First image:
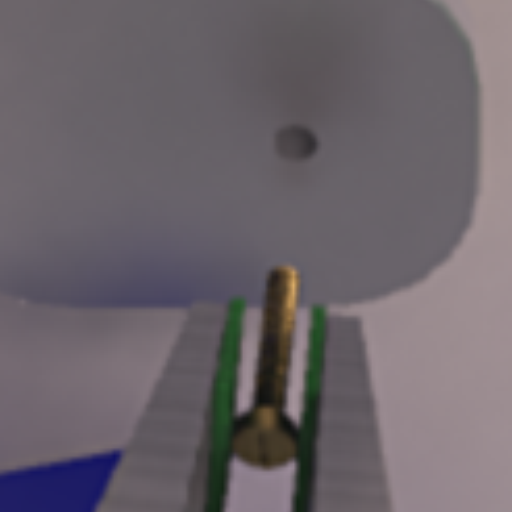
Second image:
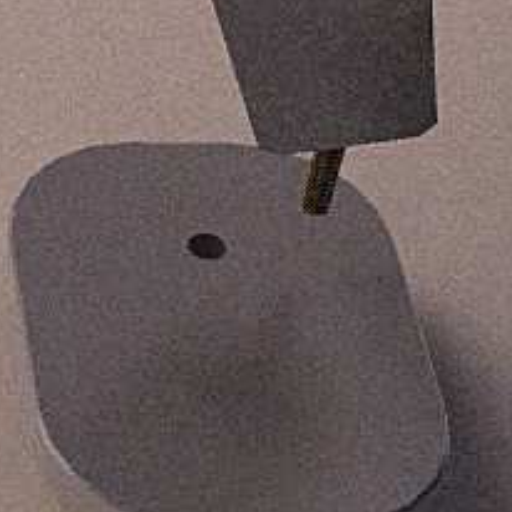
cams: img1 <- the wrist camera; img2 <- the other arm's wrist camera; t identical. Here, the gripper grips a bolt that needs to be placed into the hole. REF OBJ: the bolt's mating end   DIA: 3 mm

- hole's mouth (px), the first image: (295, 143)
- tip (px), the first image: (283, 277)
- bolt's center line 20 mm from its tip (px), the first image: (264, 441)
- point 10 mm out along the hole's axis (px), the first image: (286, 216)
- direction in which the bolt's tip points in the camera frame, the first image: [0.10, -0.65, 0.76]
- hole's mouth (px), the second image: (206, 246)
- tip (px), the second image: (314, 207)
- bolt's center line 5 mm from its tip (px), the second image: (324, 171)
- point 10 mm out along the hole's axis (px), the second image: (223, 176)
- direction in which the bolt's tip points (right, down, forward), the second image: [-0.04, 0.72, 0.70]
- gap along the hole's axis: 0.007 m
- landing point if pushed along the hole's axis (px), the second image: (301, 255)
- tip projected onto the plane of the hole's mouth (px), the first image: (289, 226)
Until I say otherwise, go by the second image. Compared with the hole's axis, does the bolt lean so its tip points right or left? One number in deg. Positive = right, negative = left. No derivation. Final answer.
0
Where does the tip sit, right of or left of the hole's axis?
right
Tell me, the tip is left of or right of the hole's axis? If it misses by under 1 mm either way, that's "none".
right
